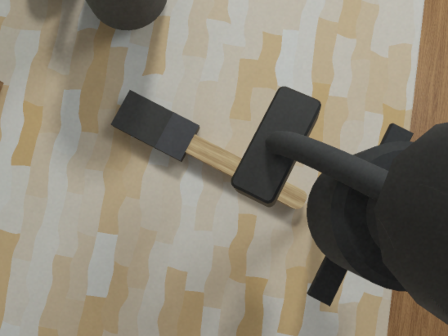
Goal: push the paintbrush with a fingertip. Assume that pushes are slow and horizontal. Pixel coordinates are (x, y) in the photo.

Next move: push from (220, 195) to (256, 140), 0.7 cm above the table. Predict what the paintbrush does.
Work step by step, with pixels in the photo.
In the photo, it goes mostly up.
The center of mass is at (197, 147).
The push's line passes right of the center of mass.
Pushing up, right of the center of mass, turns it counterclockwise.
Answer: It slides, and turns counterclockwise by about 25° (seen from above).
